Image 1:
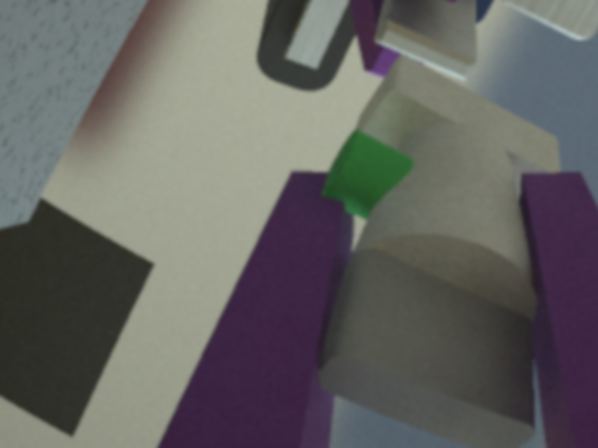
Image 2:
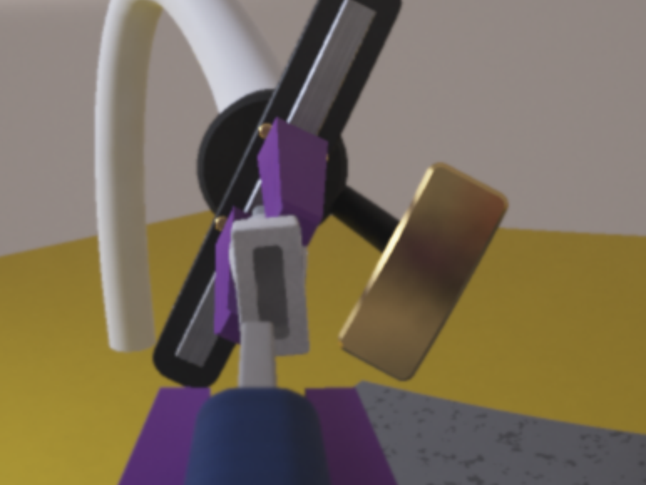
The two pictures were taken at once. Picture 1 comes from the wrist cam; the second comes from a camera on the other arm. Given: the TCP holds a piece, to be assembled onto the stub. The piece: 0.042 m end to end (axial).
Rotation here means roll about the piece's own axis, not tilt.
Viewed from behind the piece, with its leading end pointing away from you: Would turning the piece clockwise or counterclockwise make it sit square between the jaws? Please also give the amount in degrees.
Counterclockwise, 30°
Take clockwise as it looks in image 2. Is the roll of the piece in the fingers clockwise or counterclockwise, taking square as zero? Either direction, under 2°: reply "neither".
Counterclockwise
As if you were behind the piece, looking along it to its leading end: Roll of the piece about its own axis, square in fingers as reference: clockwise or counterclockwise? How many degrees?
Clockwise, 30°
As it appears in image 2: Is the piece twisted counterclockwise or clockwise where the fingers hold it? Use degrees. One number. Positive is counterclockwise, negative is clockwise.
30
